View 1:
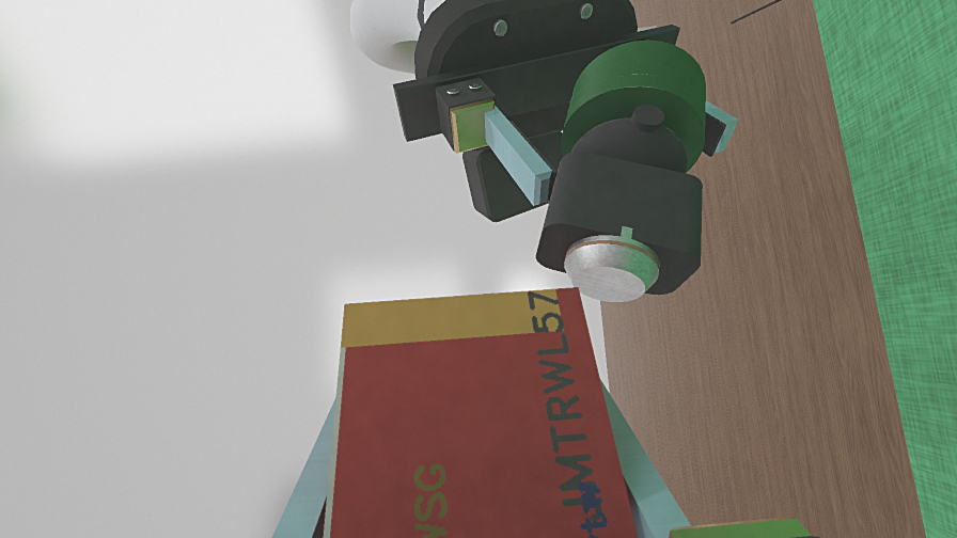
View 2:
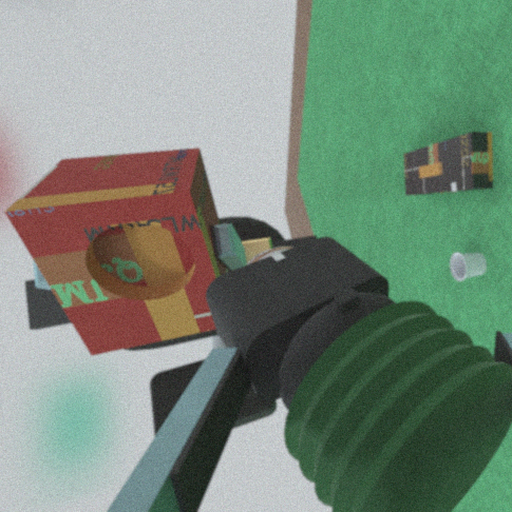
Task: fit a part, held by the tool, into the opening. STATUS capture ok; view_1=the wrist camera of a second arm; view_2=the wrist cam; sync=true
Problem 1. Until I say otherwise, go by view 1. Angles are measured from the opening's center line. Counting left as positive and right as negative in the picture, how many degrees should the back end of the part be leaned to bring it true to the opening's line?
20.7°
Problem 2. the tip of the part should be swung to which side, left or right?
right
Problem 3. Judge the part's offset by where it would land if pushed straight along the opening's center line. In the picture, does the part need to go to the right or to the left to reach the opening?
It needs to go to the left.
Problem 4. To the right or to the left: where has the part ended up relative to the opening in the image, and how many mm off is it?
To the right, 33 mm
